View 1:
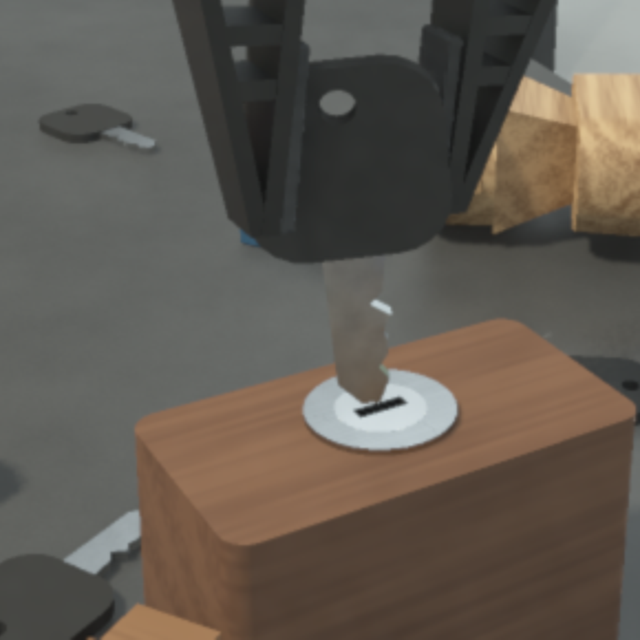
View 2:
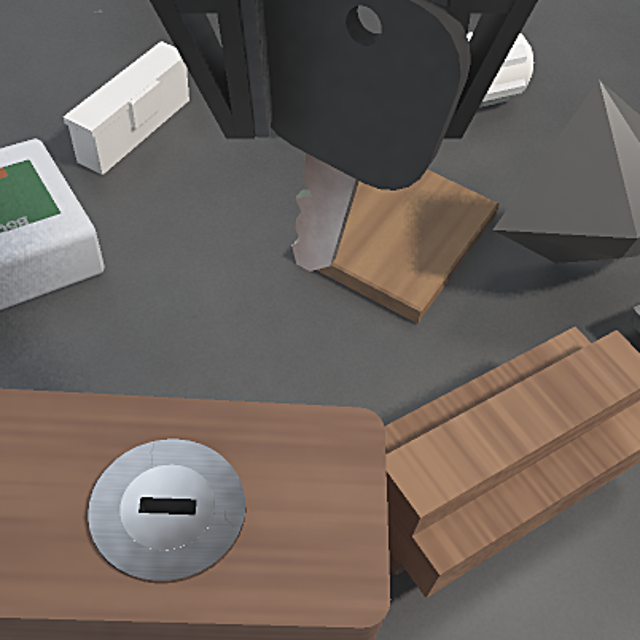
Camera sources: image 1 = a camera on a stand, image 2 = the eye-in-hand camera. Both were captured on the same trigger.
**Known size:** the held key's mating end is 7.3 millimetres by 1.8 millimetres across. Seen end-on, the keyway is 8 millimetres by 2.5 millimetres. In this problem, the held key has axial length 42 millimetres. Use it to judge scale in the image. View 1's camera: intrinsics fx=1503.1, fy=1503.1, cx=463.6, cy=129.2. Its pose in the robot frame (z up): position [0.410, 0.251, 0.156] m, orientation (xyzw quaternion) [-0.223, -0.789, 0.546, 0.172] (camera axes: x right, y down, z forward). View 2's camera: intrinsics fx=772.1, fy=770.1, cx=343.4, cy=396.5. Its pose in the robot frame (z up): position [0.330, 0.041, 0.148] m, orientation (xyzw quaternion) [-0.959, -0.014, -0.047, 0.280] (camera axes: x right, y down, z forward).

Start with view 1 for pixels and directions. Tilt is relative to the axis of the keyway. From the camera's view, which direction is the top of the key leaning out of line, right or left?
Left
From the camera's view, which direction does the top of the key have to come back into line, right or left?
Right
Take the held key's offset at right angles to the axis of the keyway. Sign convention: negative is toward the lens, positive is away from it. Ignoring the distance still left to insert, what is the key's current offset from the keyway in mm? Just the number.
-33.9
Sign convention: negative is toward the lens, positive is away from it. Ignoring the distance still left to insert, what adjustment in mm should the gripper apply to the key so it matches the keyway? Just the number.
33.9
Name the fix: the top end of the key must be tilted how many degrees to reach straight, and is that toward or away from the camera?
3 degrees away from the camera
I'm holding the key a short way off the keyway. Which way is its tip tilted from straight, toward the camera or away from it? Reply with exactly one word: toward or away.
away
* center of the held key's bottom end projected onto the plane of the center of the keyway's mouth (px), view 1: (370, 550)
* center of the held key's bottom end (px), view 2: (306, 263)
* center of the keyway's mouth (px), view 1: (380, 407)
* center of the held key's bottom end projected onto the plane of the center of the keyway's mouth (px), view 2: (298, 351)
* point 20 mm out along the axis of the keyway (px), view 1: (381, 281)
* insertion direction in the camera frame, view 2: [-0.10, 0.53, 0.84]
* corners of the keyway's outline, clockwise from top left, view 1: (351, 410), (400, 396), (408, 403), (360, 418)
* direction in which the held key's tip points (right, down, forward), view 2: [-0.21, 0.52, 0.83]
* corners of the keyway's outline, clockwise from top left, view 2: (140, 497), (197, 499), (195, 515), (138, 513)
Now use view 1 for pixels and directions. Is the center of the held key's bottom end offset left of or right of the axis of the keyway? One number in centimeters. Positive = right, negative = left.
-0.12
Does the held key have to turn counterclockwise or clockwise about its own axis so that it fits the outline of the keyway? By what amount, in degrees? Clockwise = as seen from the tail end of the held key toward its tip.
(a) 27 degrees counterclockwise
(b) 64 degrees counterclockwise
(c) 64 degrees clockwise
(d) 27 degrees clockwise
a
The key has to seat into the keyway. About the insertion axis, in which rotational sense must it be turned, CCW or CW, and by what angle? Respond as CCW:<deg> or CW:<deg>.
CCW:27
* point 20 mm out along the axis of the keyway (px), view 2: (152, 438)
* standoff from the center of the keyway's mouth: 2.13 cm
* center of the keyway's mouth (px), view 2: (167, 506)
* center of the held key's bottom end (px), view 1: (371, 398)
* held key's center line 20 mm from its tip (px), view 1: (353, 248)
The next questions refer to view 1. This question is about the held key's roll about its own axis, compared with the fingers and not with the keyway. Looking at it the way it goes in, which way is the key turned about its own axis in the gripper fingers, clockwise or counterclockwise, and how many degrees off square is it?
27° clockwise
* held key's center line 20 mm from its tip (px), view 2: (334, 155)
